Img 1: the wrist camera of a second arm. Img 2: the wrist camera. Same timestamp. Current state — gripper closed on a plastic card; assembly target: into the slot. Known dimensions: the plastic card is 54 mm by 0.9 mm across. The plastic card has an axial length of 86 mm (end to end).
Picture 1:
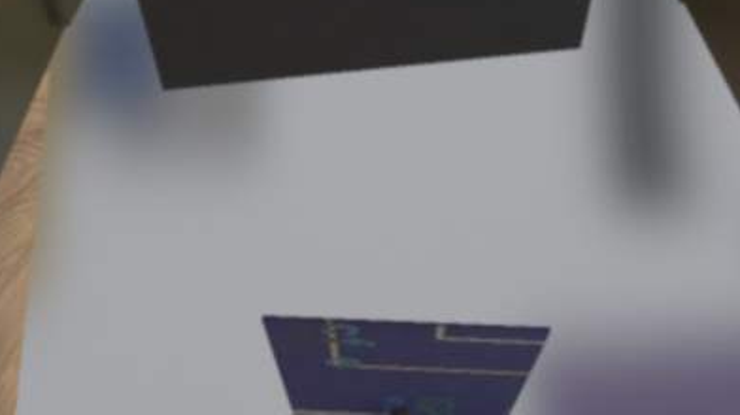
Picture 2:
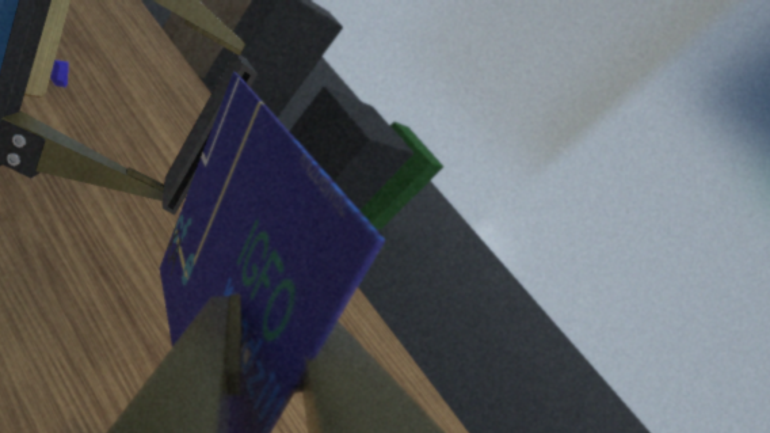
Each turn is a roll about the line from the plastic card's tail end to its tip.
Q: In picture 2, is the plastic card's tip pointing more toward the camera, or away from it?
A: Away

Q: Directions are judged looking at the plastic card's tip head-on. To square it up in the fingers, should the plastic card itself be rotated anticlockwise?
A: No

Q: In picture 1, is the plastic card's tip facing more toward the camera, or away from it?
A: Toward
